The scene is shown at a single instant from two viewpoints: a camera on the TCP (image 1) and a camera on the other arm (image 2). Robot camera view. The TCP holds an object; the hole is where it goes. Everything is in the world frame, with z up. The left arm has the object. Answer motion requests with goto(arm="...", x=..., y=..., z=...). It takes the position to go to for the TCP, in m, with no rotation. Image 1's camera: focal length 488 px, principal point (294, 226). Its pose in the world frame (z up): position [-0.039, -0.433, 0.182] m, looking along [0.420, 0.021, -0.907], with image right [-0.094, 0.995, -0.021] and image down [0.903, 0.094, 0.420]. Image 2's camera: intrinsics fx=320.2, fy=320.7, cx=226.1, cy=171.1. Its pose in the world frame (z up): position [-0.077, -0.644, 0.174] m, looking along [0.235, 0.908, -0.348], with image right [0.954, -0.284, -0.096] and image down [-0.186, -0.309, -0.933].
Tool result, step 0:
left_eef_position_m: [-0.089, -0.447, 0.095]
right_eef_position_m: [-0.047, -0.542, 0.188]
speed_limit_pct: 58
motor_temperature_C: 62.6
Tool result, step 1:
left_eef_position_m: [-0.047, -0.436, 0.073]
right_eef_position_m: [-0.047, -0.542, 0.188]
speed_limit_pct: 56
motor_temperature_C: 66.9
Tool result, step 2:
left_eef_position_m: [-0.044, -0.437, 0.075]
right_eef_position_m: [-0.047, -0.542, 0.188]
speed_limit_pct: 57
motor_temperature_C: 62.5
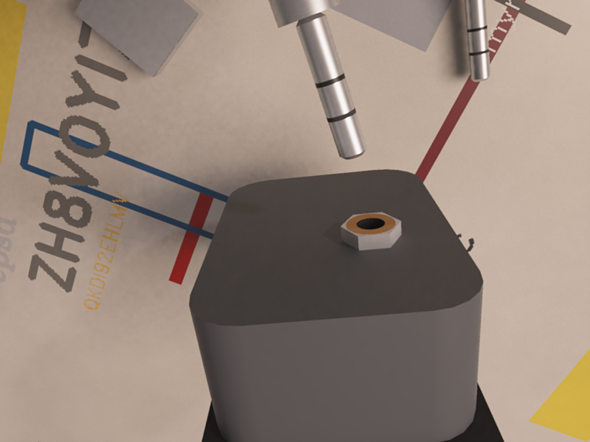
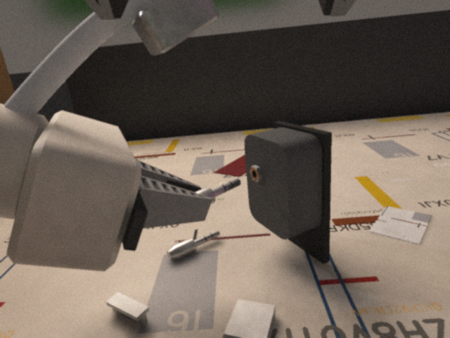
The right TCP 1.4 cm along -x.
goto(arm="right", x=-0.061, y=-0.542, z=0.188)
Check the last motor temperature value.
62.5 C
